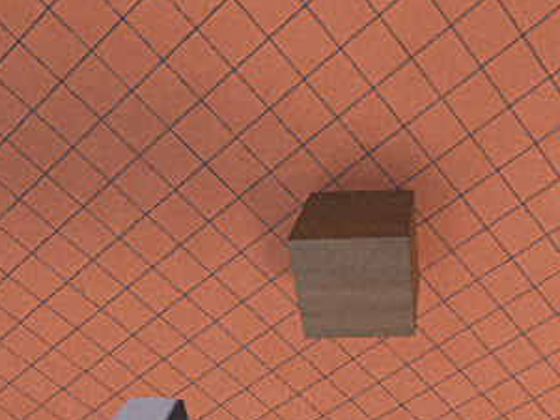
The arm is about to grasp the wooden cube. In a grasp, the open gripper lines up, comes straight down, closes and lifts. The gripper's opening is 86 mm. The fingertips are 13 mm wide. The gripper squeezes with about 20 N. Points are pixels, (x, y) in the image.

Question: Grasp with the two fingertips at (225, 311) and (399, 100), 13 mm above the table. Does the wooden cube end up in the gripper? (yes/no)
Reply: no
